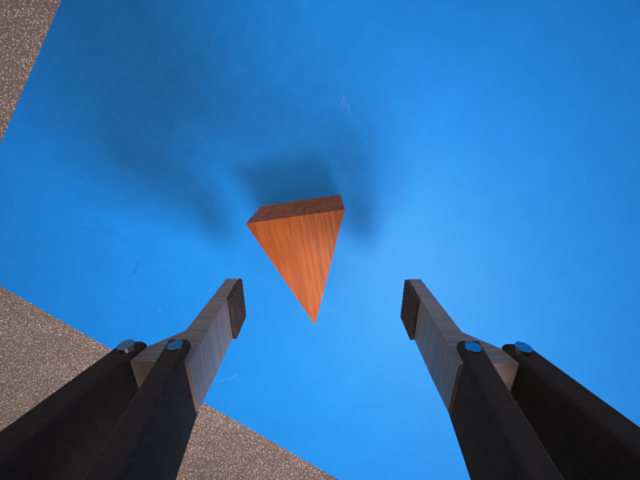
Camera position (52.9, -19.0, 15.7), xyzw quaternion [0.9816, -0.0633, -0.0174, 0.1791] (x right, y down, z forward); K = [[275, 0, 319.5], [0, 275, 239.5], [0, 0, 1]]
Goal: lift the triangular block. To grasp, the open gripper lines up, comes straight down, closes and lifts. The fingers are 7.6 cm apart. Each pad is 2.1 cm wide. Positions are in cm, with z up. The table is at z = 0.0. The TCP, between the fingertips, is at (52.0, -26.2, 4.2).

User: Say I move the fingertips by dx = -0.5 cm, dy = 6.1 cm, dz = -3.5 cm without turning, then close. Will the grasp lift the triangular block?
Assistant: No.
